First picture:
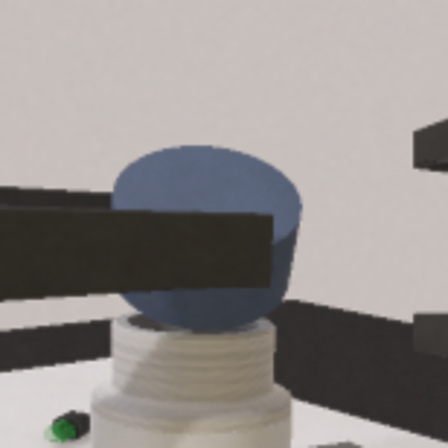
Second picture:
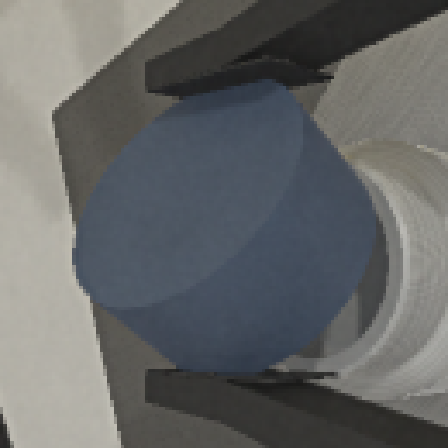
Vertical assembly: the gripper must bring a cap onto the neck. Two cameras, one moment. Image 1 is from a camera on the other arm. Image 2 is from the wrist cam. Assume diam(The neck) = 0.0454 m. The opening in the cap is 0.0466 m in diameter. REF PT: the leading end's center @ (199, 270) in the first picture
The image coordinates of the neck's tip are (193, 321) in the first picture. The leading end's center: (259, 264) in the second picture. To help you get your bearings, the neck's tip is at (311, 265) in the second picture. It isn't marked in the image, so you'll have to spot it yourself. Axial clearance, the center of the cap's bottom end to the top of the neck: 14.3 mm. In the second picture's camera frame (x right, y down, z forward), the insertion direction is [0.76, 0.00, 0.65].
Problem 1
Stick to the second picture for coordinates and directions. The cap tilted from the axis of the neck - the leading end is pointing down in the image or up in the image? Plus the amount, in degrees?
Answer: Down, 31°

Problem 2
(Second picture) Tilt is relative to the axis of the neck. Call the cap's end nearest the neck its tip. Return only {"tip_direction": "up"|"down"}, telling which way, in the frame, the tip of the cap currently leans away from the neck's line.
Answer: {"tip_direction": "down"}

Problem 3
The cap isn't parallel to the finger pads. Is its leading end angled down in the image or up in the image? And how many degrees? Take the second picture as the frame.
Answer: Down, 31°

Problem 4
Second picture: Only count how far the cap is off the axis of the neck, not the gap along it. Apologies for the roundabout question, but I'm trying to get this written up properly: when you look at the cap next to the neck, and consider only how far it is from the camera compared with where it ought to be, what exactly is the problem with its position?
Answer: It's too far from the camera

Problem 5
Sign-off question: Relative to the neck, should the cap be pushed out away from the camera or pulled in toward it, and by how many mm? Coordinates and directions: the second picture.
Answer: In toward the camera, 1 mm

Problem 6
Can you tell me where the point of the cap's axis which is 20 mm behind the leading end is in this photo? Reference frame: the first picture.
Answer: (206, 211)

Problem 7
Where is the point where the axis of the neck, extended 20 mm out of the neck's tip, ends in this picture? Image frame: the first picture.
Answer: (196, 249)

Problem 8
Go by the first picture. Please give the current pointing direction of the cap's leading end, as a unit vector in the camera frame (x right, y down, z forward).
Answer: [-0.20, 0.74, 0.64]

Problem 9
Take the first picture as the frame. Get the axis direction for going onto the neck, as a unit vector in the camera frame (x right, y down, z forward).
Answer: [-0.06, 0.98, 0.18]

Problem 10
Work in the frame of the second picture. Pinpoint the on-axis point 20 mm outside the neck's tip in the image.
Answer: (243, 261)

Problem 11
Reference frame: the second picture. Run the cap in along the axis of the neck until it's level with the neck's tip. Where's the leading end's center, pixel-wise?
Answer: (306, 266)

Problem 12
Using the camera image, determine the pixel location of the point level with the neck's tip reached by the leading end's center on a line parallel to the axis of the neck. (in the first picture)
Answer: (198, 321)

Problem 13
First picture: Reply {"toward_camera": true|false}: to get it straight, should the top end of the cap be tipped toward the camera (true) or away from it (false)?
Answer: {"toward_camera": false}

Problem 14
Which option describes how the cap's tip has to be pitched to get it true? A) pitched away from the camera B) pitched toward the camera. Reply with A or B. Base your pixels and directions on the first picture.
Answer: B
